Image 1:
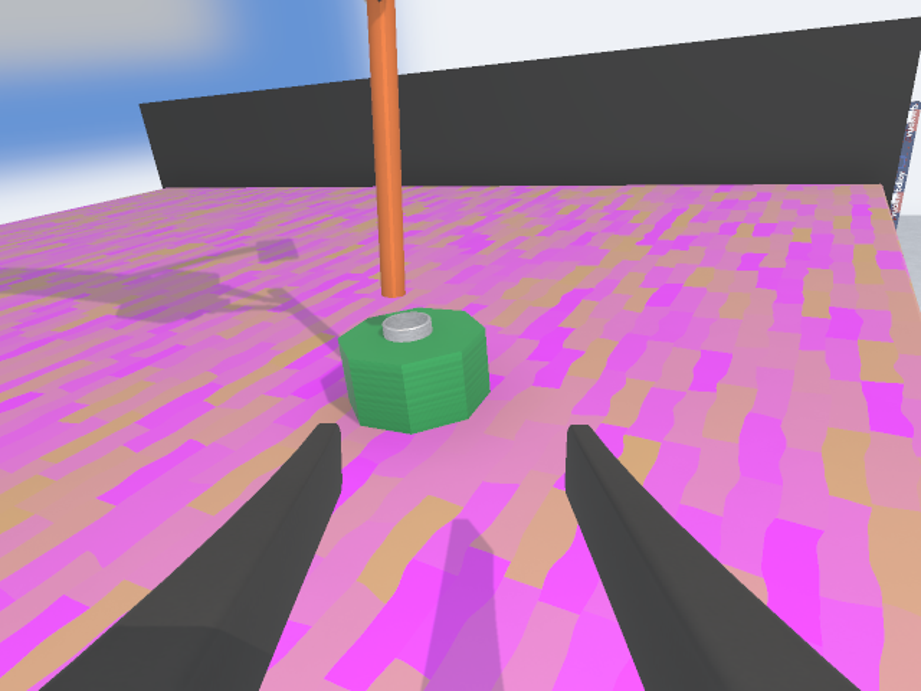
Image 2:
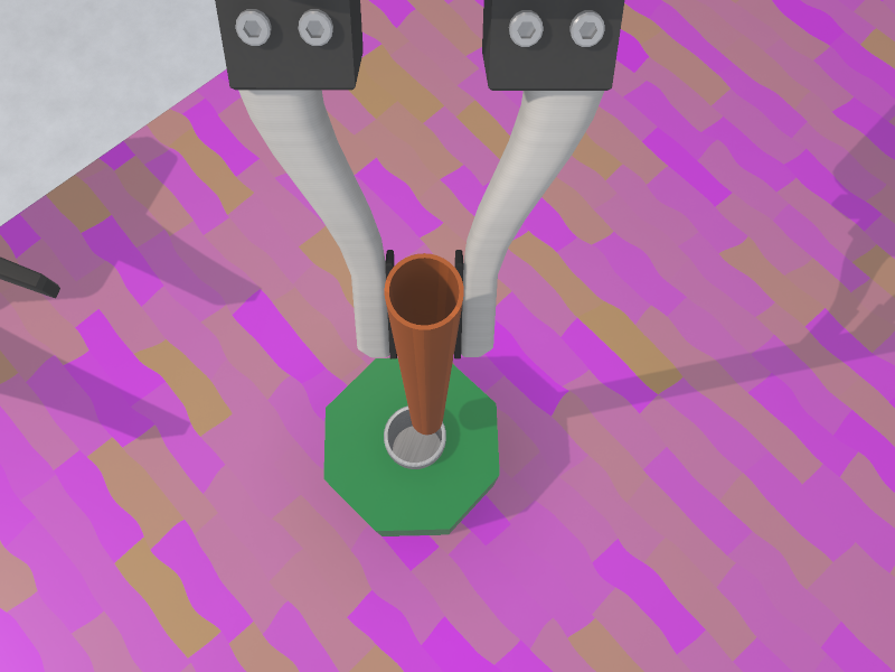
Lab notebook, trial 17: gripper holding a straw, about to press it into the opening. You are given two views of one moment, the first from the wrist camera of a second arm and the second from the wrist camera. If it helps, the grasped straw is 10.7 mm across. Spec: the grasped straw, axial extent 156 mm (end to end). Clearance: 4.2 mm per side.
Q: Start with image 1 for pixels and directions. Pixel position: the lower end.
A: (393, 294)
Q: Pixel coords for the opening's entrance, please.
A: (406, 320)
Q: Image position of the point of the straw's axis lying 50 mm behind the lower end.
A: (388, 178)
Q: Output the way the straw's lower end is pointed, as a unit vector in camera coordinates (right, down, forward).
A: [0.00, 0.93, 0.37]
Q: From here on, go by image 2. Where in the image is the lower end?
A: (427, 419)
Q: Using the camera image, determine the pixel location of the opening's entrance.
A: (414, 435)
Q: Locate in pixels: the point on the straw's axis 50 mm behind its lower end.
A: (426, 398)
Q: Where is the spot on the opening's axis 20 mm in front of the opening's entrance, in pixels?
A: (412, 423)
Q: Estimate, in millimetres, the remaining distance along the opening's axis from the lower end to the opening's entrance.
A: 11.6 mm
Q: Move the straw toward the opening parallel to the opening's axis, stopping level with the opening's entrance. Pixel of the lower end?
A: (427, 425)
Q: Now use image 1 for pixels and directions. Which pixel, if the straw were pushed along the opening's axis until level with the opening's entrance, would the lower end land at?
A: (396, 318)
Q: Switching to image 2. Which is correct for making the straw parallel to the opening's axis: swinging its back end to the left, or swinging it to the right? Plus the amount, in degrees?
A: left, 1°
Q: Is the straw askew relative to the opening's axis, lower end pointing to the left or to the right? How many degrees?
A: left, 1°
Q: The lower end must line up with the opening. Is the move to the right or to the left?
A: left
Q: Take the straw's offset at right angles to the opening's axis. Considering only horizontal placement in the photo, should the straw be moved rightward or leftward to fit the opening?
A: It should be moved leftward.
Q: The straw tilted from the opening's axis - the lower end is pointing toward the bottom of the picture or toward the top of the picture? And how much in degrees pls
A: up, 6°
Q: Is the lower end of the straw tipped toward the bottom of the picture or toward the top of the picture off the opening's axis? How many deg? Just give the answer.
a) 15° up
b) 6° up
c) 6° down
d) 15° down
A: b
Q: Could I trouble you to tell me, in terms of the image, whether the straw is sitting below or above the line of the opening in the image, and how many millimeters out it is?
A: Above, 3.4 mm
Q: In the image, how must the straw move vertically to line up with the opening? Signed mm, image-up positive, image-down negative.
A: -3.4 mm
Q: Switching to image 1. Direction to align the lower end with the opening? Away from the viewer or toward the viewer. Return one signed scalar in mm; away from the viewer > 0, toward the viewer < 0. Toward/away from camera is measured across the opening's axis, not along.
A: -3.8
